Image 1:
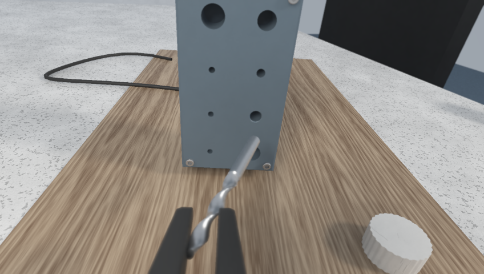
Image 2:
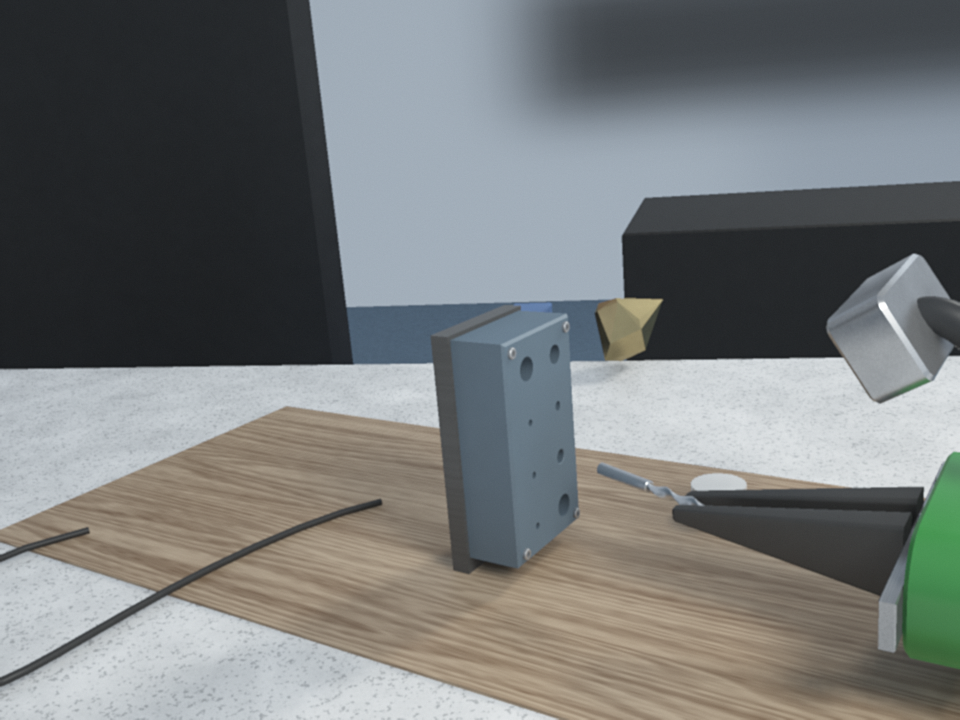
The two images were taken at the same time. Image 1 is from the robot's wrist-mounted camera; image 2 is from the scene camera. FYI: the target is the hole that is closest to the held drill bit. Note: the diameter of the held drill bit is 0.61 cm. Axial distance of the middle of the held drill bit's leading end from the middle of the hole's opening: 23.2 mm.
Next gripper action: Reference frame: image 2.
Tilt the held drill bit's rear end 9 degrees toward the top of the picture and 18 degrees to the far side, pivoting on its leading end. Shift the held drill bit 2.9 mm toward the top of the picture and 0.9 mm to the far side. Then slide it straight in.
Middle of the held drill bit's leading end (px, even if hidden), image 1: (254, 140)
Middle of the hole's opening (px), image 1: (255, 116)
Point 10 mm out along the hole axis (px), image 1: (256, 124)
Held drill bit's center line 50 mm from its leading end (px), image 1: (219, 202)
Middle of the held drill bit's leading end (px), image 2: (600, 468)
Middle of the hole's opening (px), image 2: (560, 456)
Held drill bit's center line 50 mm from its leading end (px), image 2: (676, 497)
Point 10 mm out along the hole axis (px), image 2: (578, 458)
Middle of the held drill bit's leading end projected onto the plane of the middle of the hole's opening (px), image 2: (559, 461)
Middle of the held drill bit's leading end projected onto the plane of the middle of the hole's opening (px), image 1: (252, 119)
